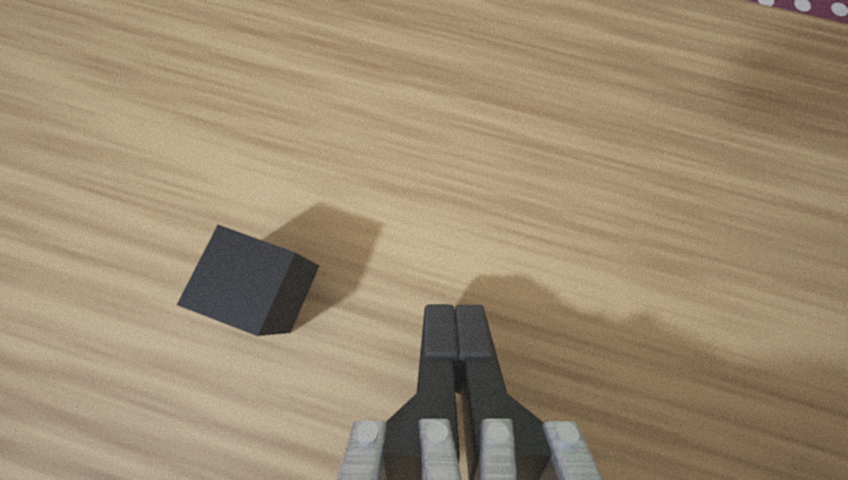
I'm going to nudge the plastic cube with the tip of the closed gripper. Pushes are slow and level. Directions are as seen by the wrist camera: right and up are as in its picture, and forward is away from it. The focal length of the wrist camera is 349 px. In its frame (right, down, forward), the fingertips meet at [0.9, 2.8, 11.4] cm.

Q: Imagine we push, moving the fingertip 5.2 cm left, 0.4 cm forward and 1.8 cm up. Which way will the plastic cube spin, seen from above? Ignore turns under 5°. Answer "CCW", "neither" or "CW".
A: CCW

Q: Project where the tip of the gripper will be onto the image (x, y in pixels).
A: [296, 268]
